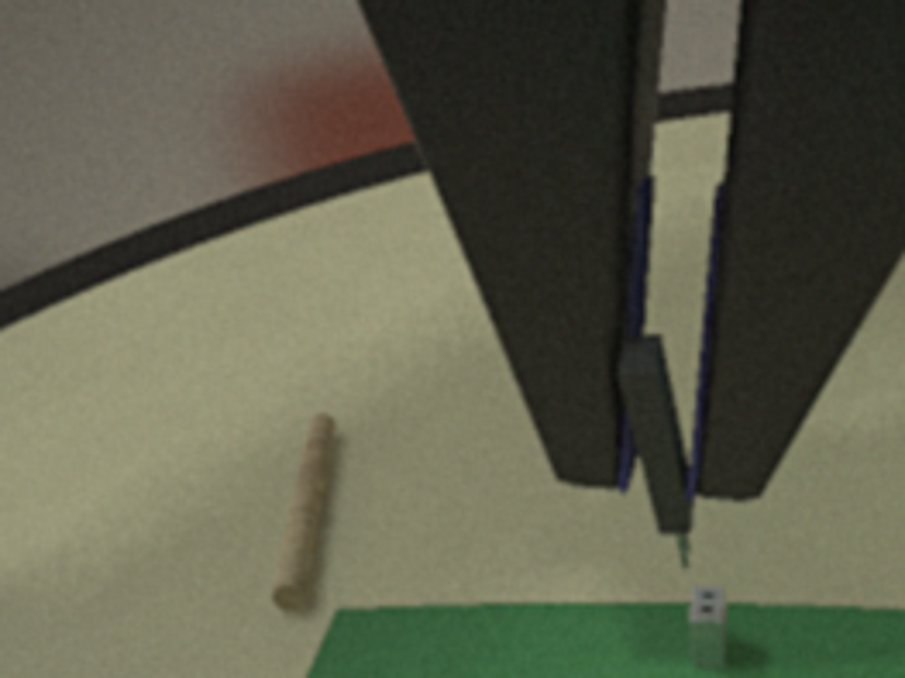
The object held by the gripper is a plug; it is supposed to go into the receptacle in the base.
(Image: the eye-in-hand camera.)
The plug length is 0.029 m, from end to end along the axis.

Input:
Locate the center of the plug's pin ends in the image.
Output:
[687, 557]
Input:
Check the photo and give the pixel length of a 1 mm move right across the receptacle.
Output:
8.6
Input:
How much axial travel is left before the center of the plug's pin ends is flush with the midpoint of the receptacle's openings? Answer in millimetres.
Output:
6.9 mm
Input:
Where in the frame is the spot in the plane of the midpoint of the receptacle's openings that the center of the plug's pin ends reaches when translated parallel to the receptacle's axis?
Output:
[689, 605]
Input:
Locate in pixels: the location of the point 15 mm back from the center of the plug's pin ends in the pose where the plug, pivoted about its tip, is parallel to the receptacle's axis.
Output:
[682, 442]
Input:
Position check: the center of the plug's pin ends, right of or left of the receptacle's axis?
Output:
Left
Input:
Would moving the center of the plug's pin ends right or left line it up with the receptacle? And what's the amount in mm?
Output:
2.2 mm right
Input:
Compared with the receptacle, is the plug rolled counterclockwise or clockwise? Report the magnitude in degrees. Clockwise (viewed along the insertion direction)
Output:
Can't tell exactly from this view: somewhere between 39° clockwise and 8° counterclockwise. I'd look again from closer, or from another side.
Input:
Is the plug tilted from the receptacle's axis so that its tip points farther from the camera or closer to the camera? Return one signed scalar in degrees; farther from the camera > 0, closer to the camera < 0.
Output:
11
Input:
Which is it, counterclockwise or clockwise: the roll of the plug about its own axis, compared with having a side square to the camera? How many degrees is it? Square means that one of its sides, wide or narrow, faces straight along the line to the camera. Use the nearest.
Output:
Hard to tell from this view: probably between 41° clockwise and 6° counterclockwise. A closer look or another angle would help.
